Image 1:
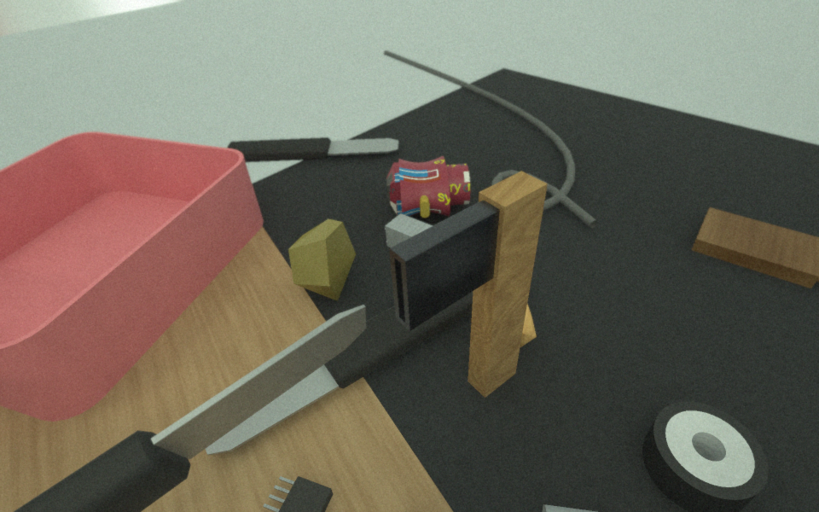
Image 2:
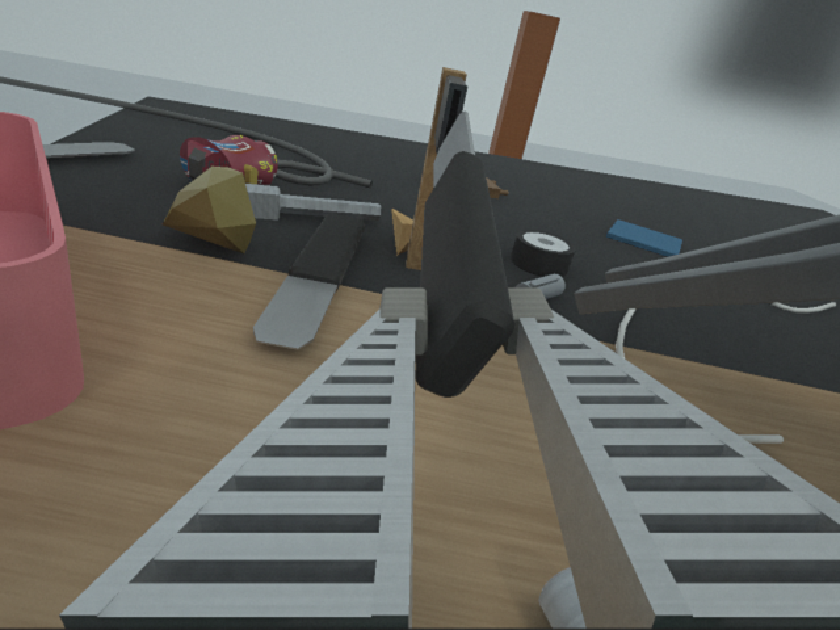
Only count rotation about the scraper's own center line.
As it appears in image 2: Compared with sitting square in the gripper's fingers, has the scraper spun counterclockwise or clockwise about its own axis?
clockwise
